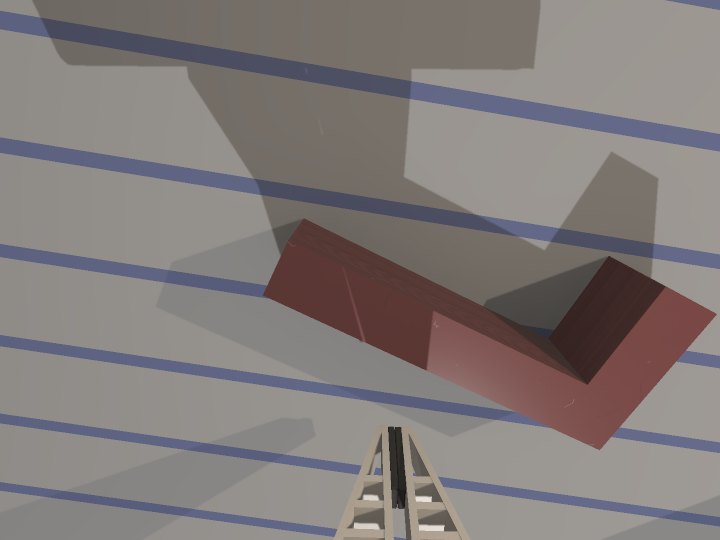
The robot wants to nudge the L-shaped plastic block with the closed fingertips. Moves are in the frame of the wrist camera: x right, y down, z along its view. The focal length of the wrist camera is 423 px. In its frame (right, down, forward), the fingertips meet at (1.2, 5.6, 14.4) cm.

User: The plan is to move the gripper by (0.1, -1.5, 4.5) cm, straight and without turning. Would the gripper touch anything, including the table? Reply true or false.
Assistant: true
